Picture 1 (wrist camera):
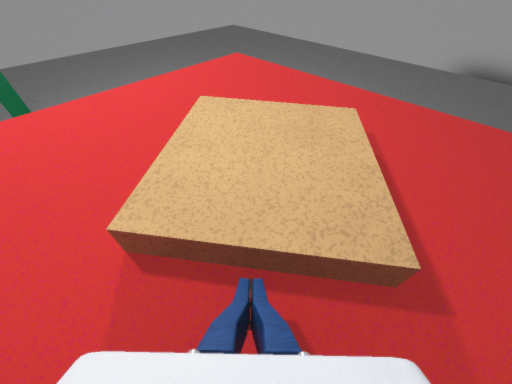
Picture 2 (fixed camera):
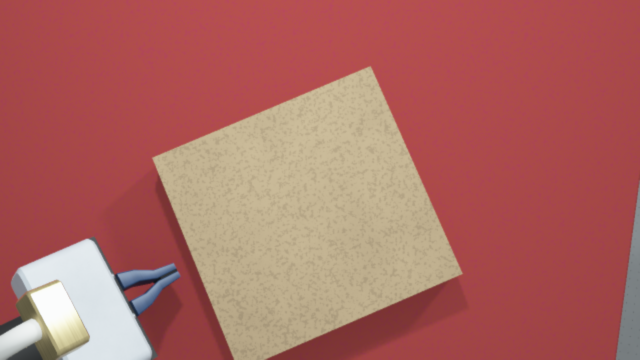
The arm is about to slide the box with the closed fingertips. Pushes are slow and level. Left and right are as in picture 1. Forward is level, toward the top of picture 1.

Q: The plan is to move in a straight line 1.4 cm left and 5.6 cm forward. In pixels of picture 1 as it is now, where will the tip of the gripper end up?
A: (232, 212)

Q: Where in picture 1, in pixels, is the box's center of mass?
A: (268, 162)

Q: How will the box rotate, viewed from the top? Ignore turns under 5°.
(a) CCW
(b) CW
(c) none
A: b
